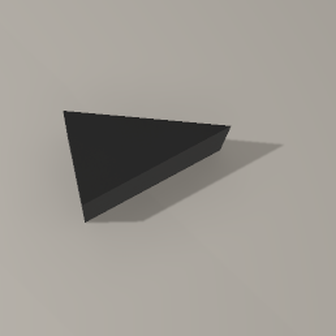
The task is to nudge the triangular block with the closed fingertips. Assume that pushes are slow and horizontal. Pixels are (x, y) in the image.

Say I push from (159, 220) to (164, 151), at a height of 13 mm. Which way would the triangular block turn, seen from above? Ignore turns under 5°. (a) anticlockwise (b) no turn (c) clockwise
a
